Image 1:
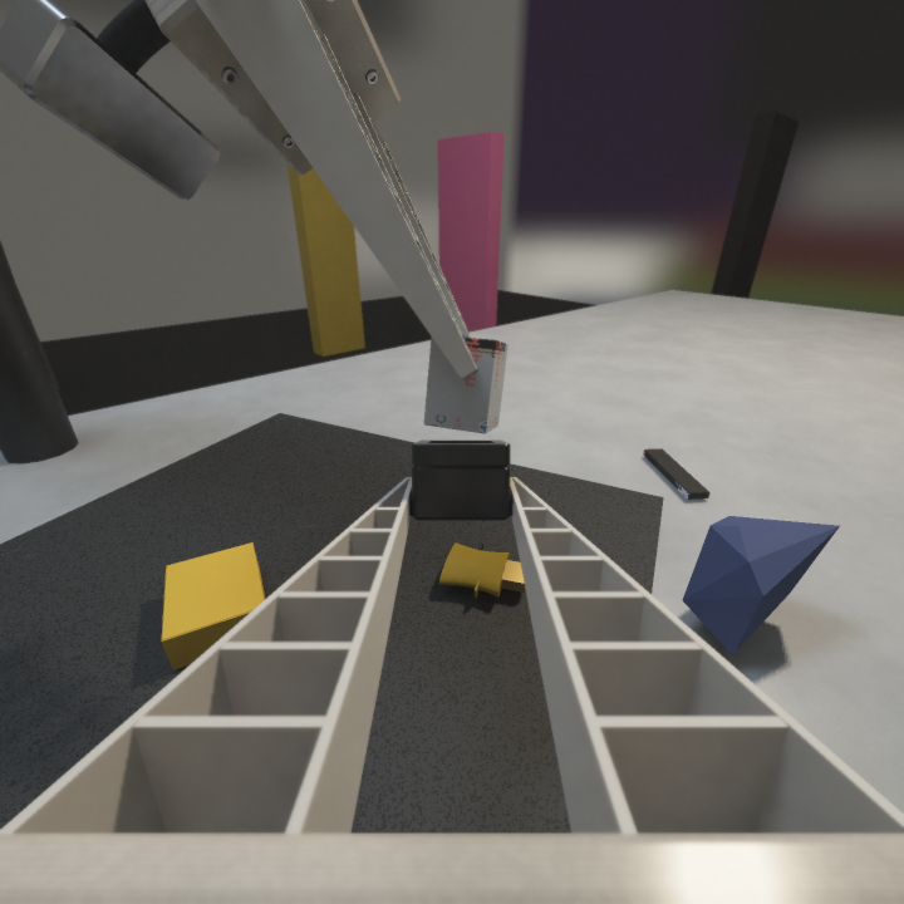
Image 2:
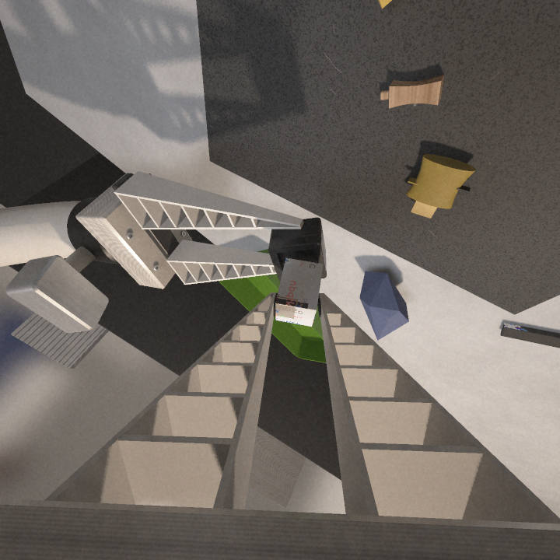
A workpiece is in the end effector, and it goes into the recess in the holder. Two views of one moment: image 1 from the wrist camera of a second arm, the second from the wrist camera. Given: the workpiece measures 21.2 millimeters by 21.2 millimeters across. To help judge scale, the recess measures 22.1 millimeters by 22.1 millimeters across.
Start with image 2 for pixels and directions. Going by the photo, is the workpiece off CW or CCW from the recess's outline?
It's off 15° CW.
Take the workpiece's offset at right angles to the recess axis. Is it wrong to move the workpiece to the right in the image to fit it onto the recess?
Yes
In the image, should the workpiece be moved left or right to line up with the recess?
Left
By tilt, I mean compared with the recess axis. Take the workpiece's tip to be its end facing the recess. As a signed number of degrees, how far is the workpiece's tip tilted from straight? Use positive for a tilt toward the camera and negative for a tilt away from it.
+8°
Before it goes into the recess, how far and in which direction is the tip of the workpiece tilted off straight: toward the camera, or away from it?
8° toward the camera
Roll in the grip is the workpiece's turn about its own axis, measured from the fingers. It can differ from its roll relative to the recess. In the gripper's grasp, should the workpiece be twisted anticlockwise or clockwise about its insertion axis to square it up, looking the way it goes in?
Anticlockwise
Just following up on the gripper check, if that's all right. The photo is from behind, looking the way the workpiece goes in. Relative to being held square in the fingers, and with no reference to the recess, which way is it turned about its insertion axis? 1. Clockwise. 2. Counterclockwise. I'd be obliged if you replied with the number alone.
1
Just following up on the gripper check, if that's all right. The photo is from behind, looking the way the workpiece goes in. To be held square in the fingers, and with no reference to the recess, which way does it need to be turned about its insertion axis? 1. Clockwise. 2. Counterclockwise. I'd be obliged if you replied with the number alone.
2
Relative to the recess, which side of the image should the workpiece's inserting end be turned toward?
Left
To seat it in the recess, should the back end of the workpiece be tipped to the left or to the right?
right
